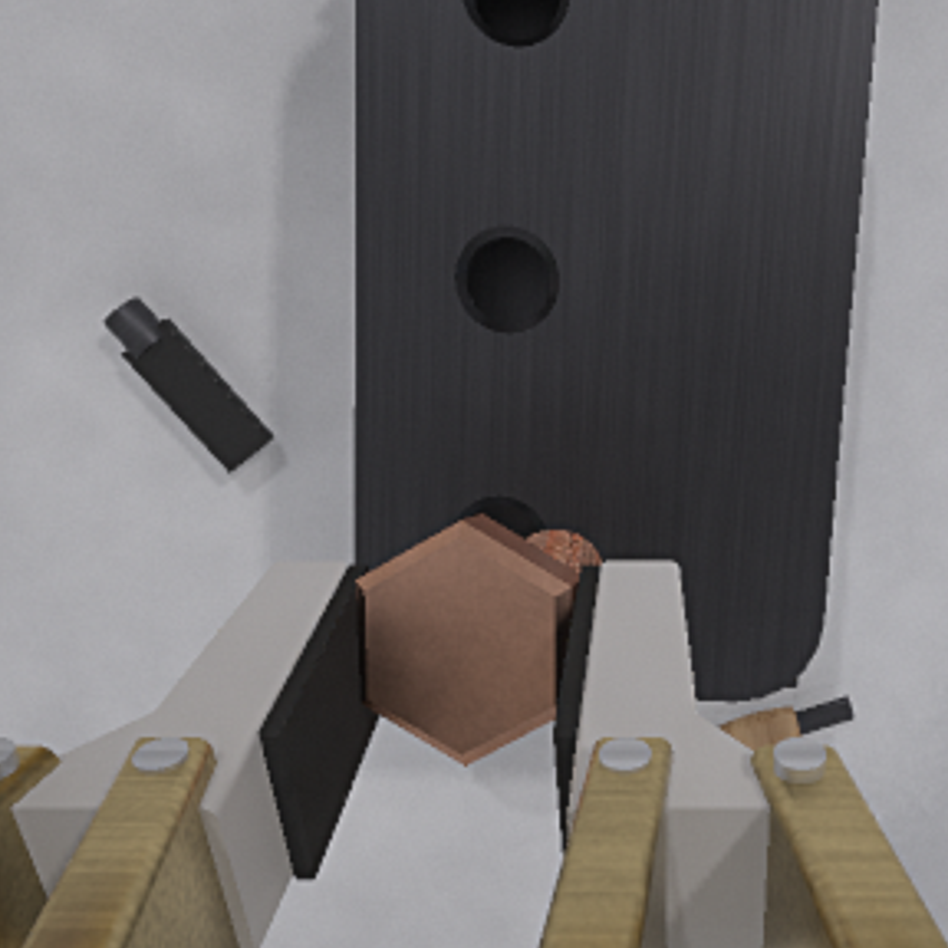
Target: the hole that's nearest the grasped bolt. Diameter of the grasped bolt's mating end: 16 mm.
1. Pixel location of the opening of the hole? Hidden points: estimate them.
(499, 545)
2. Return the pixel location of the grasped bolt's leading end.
(559, 575)
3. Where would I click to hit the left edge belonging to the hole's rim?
(458, 546)
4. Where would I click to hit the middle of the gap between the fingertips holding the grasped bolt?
(482, 630)
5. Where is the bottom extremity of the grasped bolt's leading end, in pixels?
(559, 618)
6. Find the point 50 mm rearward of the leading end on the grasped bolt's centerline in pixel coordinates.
(482, 632)
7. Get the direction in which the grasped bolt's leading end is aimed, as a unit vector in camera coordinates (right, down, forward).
[0.07, -0.17, 0.98]
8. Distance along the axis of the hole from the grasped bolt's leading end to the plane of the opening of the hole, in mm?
Hard to tell when looking along the axis: about 54 to 79 mm. A side view would settle it.
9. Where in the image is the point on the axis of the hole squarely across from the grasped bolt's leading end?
(469, 595)
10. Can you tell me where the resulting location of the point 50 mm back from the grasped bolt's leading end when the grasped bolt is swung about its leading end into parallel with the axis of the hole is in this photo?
(545, 644)
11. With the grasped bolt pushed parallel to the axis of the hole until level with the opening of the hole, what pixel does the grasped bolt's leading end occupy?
(568, 530)
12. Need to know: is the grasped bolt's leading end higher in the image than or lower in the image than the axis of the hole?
Higher
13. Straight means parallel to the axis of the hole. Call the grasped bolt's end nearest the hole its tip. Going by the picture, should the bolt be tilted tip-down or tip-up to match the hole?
tip-up
